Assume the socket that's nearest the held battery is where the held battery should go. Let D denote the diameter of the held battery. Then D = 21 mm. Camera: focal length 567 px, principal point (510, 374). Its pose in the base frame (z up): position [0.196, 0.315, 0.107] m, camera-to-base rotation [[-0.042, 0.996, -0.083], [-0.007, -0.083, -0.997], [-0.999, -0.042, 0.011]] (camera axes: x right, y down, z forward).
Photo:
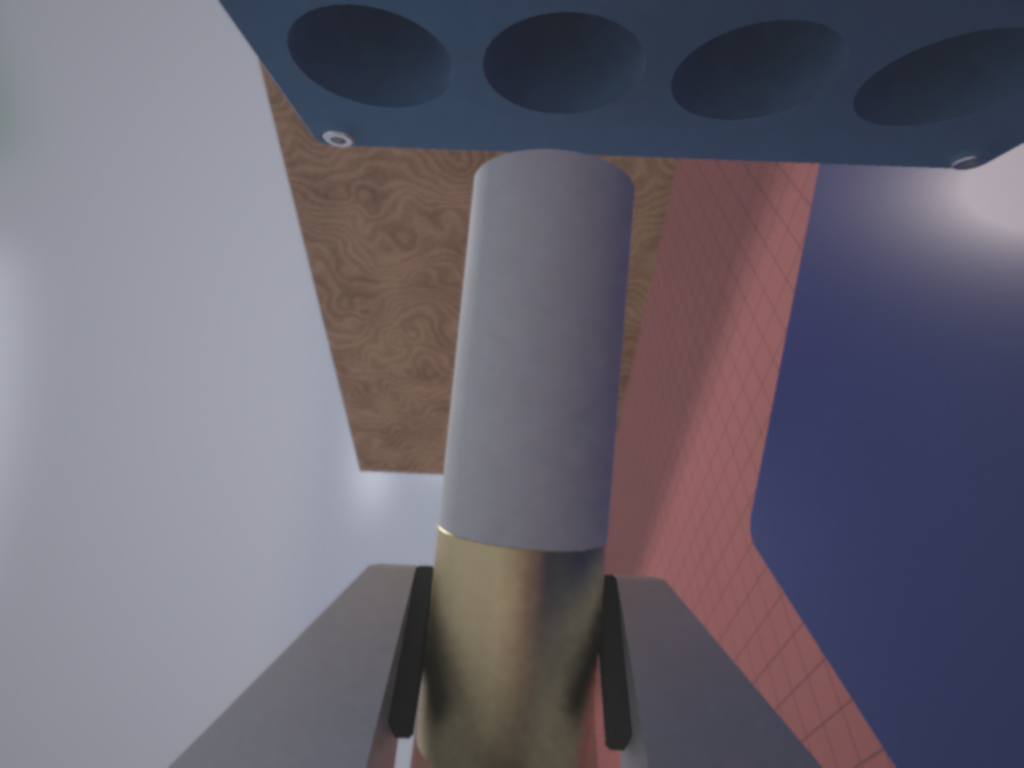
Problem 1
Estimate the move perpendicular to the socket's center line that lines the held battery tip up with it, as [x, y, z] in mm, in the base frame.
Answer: [0.0, -0.5, -0.7]
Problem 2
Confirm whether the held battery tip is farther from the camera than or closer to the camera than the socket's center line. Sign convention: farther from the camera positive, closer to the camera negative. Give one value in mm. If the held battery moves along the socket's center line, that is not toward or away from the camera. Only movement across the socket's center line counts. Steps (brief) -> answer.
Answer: Leading end at (553, 185), socket at (563, 70)
Gap along the axis ≈ 16.5 mm
Pushed straight in, it lands at (558, 67)
Its miss has a component of 2.7 px closer to the camera
Scale that way ≈ 4.61 px/mm
Offset = 2.7 / 4.61 = 0.6 mm
So: -0.6
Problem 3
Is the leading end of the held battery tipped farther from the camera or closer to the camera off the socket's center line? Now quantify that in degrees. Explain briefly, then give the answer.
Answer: Leading end at (553, 185)
50 mm back along its center line: (518, 572)
If it were straight, that would be at (539, 573)
The difference has a component of 1.0 px closer to the camera
At about 2.12 px/mm, that's 1.0 / 2.12 = 0.5 mm
Its back end leans asin(0.5 / 50) = 1° that way, so its leading end points farther from the camera
So: farther, 1°
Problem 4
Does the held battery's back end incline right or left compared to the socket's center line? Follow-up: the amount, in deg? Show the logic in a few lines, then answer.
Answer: Leading end at (553, 185)
50 mm back along its center line: (518, 572)
If it were straight, that would be at (539, 573)
The difference has a component of 20.9 px left
At about 8.03 px/mm, that's 20.9 / 8.03 = 2.6 mm
Its back end leans asin(2.6 / 50) = 3° that way, so its leading end points right
So: left, 3°
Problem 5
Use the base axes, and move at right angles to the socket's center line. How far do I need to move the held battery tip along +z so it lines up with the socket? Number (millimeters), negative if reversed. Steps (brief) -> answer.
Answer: Move right ≈ 0.7 mm, along [0.00, 0.06, -1.00]
Move farther from the camera ≈ 0.6 mm, along [0.00, -1.00, -0.06]
z: 0.7 × -1.0 + 0.6 × -0.06 = -0.7 mm
So: -0.7
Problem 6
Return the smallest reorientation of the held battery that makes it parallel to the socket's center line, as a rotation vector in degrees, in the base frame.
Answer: [0, 3, 0]
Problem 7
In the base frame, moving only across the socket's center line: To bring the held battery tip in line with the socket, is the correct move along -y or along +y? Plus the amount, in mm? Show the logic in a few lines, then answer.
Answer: Move right ≈ 0.7 mm, along [0.00, 0.06, -1.00]
Move farther from the camera ≈ 0.6 mm, along [0.00, -1.00, -0.06]
y: 0.7 × 0.06 + 0.6 × -1.0 = -0.6 mm
So: -y, 0.6 mm
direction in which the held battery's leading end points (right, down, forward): [0.09, -0.99, 0.09]
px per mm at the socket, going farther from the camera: 4.6
